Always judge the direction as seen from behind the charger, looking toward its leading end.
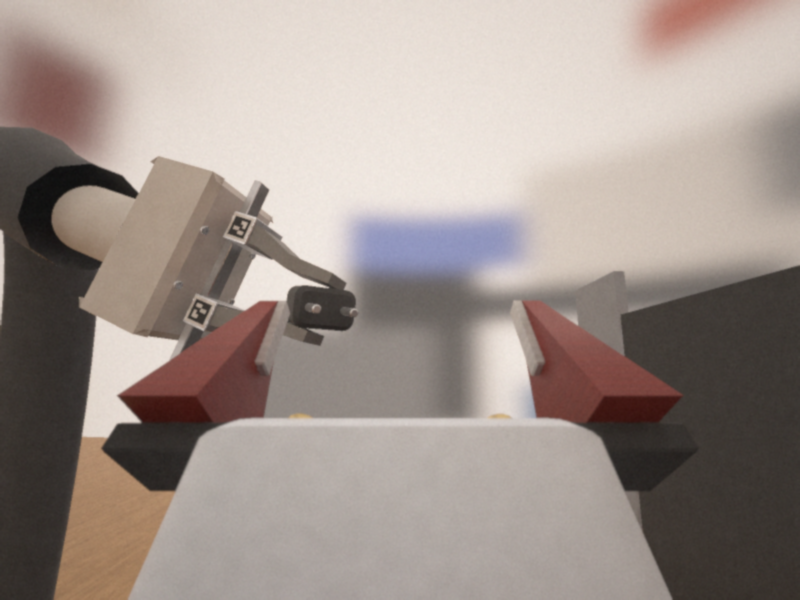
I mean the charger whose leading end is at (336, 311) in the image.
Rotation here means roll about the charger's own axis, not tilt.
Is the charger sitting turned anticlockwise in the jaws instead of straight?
no
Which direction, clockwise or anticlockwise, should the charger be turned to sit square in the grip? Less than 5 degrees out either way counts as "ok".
anticlockwise
